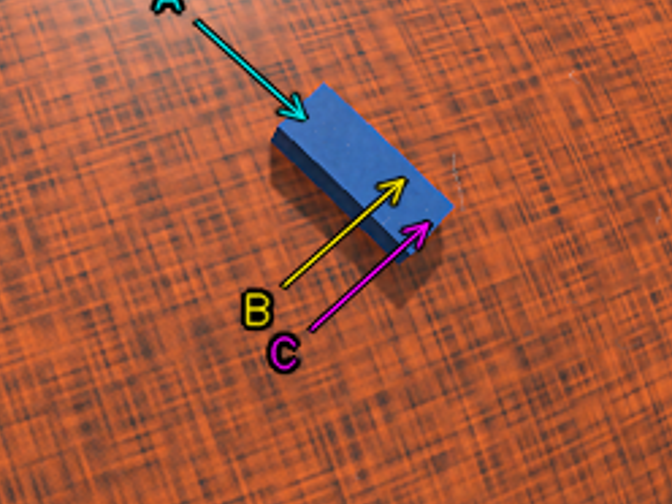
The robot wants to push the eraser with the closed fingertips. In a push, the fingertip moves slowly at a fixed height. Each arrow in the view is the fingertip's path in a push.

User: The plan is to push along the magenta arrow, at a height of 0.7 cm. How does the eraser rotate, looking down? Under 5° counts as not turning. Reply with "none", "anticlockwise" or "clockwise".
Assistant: anticlockwise
